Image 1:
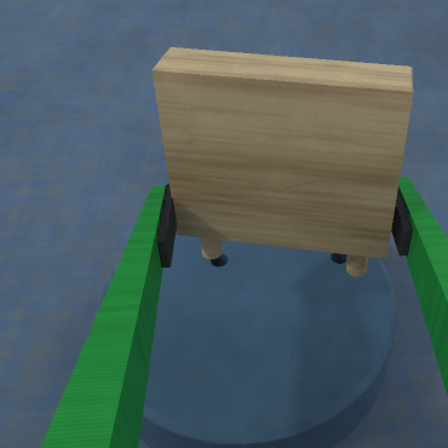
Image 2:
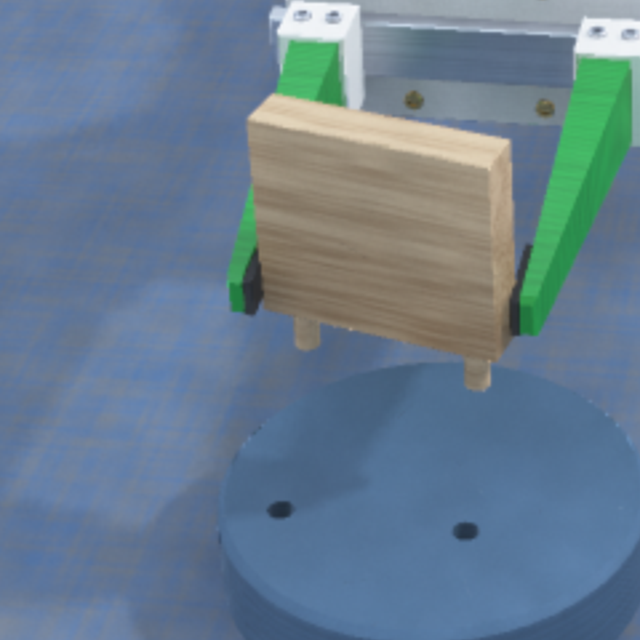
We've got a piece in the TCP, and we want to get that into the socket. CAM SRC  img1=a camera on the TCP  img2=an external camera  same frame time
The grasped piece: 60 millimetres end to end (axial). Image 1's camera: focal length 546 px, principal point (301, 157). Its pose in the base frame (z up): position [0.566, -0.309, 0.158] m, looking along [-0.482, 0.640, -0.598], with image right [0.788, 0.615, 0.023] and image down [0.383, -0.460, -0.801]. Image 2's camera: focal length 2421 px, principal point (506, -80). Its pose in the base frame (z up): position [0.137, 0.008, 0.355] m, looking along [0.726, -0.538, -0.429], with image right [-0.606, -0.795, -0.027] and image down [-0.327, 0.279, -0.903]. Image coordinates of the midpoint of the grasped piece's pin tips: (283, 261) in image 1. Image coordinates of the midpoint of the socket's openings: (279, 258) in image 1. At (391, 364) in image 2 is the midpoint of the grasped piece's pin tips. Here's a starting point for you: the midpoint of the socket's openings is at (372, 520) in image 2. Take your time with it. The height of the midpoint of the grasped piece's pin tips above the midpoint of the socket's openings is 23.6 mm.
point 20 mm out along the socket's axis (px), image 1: (279, 214)
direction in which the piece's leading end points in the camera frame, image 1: [-0.02, 0.81, 0.58]
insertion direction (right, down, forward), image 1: [-0.02, 0.80, 0.60]
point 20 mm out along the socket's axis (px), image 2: (367, 444)
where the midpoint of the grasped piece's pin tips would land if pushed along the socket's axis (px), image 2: (396, 452)
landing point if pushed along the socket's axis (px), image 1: (283, 315)
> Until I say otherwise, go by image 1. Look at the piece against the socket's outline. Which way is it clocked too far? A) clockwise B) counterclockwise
A
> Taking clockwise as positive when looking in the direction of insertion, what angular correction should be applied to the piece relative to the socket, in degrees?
-11°
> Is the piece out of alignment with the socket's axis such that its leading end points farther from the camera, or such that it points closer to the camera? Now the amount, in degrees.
closer, 1°
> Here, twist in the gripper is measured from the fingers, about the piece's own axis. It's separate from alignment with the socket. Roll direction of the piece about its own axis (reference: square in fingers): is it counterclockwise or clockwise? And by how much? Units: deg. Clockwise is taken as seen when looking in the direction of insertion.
clockwise, 13°
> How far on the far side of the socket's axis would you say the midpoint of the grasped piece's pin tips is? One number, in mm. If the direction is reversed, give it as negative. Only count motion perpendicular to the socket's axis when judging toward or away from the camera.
-23.1
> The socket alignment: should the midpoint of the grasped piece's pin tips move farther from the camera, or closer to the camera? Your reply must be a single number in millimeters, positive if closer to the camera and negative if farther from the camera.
-23.1
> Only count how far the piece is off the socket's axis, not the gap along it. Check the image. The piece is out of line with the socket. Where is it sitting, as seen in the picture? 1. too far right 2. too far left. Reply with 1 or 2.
1
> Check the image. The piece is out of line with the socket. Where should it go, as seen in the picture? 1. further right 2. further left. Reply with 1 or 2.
2
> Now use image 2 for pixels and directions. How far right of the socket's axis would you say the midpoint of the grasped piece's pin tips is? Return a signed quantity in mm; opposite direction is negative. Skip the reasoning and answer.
6.1
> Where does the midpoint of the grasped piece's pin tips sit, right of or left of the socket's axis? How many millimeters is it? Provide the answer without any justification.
right, 6.1 mm
